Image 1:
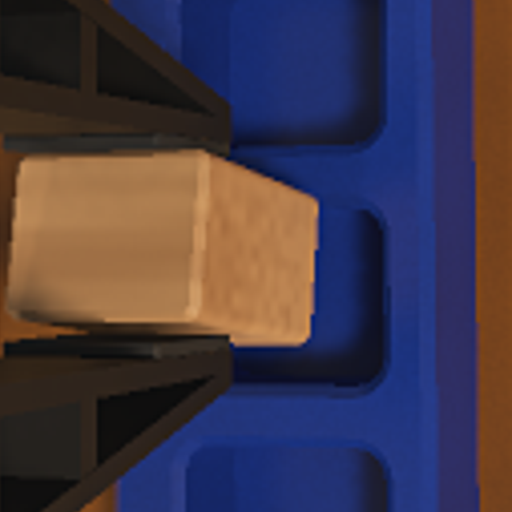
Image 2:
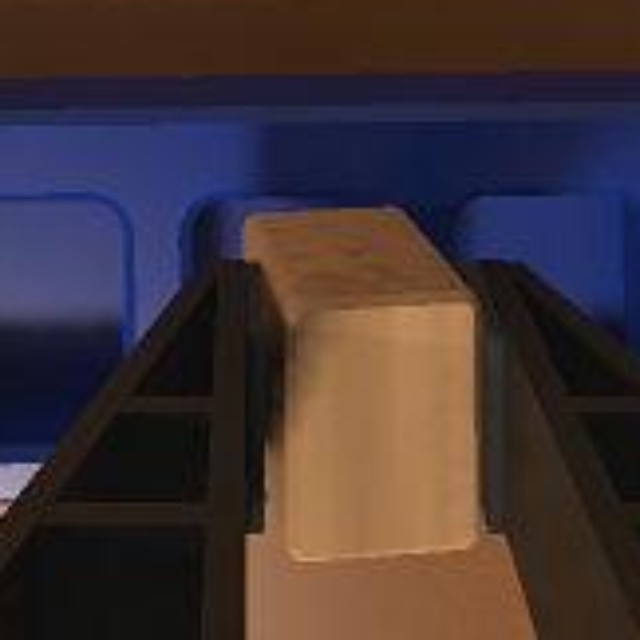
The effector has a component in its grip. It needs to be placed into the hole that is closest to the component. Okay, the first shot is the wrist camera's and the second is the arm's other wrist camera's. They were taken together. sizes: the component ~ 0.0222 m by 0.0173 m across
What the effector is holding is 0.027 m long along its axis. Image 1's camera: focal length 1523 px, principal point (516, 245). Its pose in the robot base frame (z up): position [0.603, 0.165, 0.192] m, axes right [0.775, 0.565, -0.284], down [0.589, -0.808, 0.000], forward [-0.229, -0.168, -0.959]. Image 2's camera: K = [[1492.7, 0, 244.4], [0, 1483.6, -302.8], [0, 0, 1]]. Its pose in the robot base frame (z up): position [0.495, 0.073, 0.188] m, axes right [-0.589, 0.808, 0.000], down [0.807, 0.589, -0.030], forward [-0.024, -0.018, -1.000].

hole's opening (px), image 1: (276, 296)
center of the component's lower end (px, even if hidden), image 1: (229, 269)
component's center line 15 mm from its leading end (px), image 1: (163, 251)
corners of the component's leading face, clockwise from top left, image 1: (156, 204), (314, 202), (306, 338), (146, 335)
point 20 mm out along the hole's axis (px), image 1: (195, 302)
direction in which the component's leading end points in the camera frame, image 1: [0.30, 0.15, 0.94]
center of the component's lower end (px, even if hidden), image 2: (324, 315)
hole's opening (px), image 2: (291, 325)
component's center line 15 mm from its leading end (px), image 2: (356, 373)
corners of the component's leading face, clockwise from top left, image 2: (249, 218), (397, 212), (398, 411), (250, 421)
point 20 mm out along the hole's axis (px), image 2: (297, 408)
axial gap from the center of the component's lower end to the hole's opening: 5.8 mm
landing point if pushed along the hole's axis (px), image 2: (321, 294)
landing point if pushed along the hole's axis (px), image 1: (252, 269)
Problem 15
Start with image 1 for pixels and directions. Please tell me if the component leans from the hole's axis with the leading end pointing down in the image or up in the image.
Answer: down
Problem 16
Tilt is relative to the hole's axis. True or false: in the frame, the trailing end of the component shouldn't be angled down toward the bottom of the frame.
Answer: False
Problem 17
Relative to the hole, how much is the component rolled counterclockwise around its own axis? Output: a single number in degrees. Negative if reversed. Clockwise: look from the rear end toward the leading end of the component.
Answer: -1
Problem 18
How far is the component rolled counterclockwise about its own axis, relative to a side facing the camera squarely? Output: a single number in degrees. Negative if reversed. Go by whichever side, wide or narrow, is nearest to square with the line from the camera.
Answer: 14
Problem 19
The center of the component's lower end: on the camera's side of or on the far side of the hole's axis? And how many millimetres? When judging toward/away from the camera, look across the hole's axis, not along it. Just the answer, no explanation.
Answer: 3.0 mm to the far side
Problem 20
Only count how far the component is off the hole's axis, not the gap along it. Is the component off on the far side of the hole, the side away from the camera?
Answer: Yes
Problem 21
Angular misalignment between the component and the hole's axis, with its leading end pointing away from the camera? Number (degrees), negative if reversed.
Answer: -1
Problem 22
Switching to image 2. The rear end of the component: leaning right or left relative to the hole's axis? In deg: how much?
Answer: 9° right
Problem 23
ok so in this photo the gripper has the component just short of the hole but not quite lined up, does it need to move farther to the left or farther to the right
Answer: farther to the left
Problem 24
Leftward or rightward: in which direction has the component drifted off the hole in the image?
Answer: Rightward
